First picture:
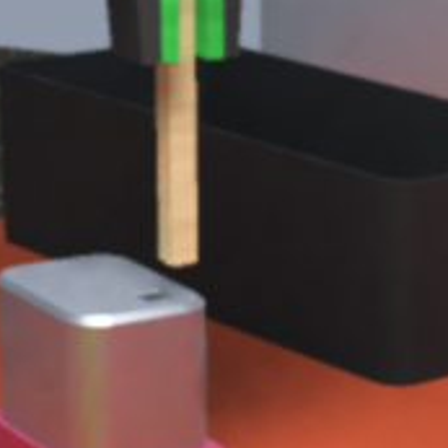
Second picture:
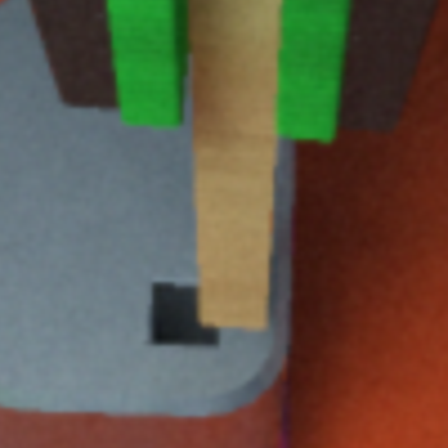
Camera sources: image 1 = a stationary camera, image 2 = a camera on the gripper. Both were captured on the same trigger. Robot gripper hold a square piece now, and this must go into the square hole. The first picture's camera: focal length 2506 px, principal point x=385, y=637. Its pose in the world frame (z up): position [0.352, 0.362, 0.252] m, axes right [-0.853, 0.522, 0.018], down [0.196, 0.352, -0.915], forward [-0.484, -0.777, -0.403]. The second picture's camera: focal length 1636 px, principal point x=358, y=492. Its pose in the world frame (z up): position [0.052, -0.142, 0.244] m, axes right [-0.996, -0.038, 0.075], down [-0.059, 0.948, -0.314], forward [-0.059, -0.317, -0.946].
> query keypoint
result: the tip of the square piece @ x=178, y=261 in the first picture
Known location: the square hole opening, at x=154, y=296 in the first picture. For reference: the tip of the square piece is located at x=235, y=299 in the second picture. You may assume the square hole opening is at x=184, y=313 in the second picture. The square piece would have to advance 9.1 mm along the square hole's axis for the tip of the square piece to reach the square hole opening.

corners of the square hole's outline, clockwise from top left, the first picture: x=134, y=294, x=160, y=290, x=175, y=297, x=148, y=301
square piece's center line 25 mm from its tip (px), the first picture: x=176, y=168
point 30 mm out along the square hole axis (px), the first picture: x=152, y=185
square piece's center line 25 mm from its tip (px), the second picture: x=236, y=193
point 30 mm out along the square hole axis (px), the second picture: x=176, y=191
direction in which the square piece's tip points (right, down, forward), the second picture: [-0.07, 0.31, 0.95]
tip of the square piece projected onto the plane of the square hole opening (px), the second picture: x=235, y=331
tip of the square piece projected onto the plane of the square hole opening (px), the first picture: x=178, y=294

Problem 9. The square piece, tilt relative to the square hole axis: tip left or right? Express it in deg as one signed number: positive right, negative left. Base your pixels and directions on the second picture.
0

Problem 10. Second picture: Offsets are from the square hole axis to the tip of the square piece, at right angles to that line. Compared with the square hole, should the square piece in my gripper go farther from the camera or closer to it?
It should go farther from the camera.

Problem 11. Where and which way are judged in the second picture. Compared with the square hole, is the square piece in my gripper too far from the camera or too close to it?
It's too close to the camera.

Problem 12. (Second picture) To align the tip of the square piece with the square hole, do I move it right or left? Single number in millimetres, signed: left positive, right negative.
6.0

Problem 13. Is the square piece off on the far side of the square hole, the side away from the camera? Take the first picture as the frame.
Yes

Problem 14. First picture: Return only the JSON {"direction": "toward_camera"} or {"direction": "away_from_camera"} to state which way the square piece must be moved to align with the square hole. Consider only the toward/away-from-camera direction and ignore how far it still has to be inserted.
{"direction": "toward_camera"}

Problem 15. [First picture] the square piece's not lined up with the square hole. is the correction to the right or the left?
to the left

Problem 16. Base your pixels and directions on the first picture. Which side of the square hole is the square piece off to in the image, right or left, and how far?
Right, 6.5 mm

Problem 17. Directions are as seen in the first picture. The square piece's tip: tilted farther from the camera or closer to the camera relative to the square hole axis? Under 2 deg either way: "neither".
neither

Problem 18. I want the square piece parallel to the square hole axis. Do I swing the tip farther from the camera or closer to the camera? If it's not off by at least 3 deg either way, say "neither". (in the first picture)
neither
